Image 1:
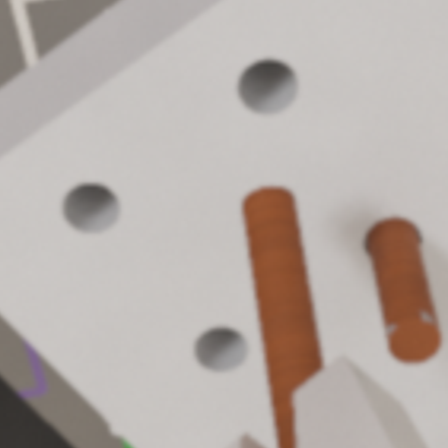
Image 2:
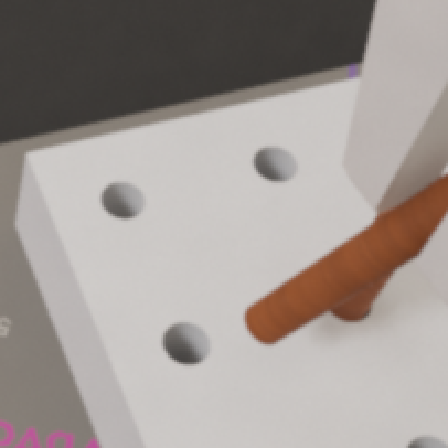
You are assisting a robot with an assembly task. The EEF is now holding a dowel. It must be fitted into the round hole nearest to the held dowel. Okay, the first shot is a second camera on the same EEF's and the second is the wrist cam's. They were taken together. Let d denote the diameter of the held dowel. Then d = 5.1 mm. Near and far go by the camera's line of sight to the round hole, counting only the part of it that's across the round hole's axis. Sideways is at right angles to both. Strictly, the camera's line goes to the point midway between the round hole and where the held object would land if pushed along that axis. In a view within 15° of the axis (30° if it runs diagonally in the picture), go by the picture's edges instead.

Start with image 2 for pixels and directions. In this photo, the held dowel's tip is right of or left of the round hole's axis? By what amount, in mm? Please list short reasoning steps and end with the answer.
Leading end at (263, 324), round hole at (186, 343)
Gap along the axis ≈ 10.2 mm
Pushed straight in, it lands at (241, 364)
Its miss has a component of 58.1 px right
Scale that way ≈ 8.56 px/mm
Offset = 58.1 / 8.56 = 6.8 mm
Answer: Right, 6.8 mm
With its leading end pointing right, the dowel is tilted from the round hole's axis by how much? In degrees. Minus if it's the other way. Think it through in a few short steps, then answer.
Leading end at (263, 324)
20 mm back along its center line: (386, 244)
If it were straight, that would be at (316, 228)
The difference has a component of 71.8 px right
At about 10.62 px/mm, that's 71.8 / 10.62 = 6.8 mm
Its tail end leans asin(6.8 / 20) = 20° that way, so its leading end points left
Answer: -20
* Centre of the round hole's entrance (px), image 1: (268, 87)
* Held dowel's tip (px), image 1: (268, 203)
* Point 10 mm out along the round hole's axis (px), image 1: (273, 136)
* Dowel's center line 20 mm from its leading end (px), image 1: (297, 382)
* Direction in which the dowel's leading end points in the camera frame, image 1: [-0.10, -0.84, 0.53]
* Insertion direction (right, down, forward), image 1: [-0.02, -0.60, 0.80]
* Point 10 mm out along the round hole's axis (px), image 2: (204, 303)
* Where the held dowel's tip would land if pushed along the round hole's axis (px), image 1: (263, 151)
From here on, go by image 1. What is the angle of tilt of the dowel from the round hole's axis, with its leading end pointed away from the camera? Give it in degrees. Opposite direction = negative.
-21
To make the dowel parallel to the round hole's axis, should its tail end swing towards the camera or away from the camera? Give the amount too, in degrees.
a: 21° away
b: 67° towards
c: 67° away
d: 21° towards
d
